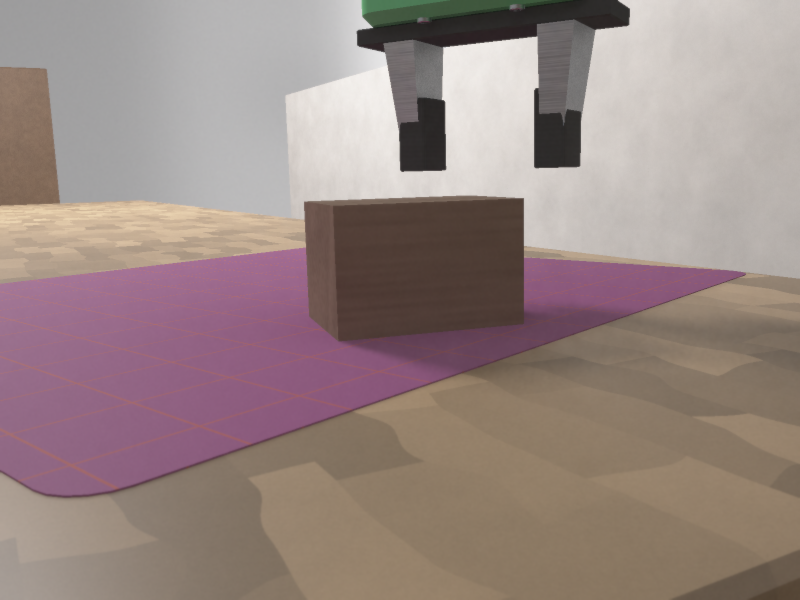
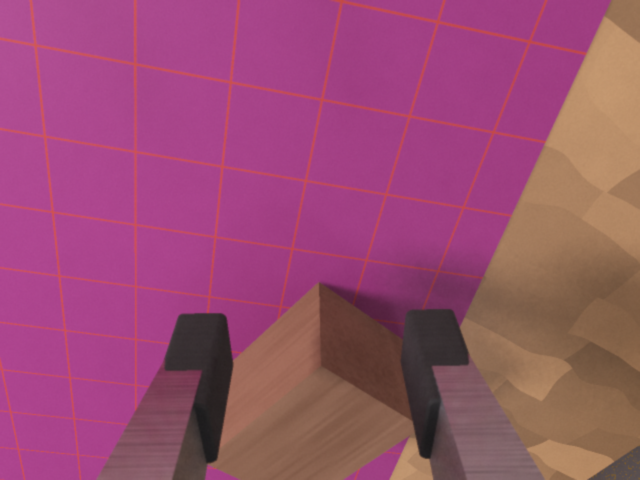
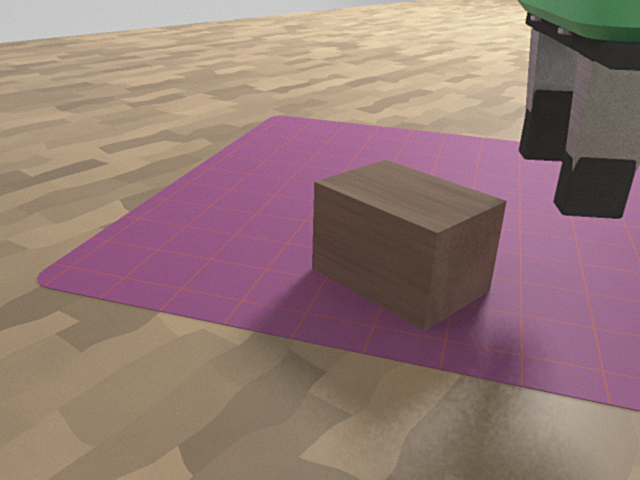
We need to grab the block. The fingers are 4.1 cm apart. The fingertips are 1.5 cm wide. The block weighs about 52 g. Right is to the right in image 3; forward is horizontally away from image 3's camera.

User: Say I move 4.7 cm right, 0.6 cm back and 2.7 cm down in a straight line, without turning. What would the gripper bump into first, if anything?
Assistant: Nothing
